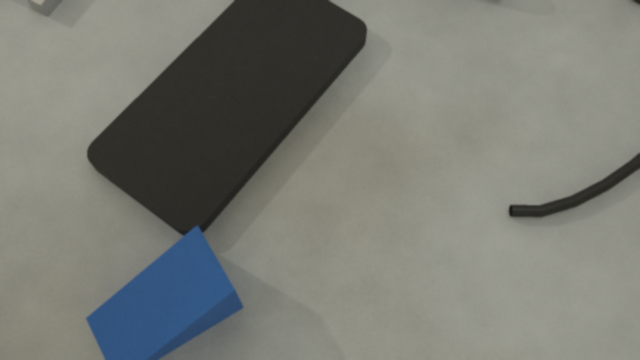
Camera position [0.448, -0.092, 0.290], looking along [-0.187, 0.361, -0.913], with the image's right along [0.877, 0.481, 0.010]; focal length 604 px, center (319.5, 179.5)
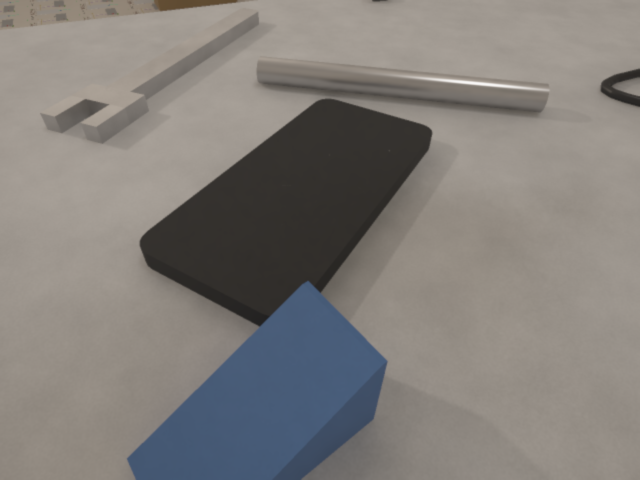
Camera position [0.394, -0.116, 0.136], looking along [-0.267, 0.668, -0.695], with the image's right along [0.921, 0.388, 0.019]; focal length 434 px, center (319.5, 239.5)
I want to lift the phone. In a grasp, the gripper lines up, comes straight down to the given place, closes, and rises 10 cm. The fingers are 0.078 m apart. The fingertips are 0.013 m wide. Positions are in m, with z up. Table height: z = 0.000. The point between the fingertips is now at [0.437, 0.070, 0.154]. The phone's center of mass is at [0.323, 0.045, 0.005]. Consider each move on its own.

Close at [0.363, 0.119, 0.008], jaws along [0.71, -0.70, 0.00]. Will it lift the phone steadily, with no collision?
No

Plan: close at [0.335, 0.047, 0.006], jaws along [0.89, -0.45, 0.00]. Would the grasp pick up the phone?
No.

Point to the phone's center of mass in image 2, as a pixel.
[309, 184]
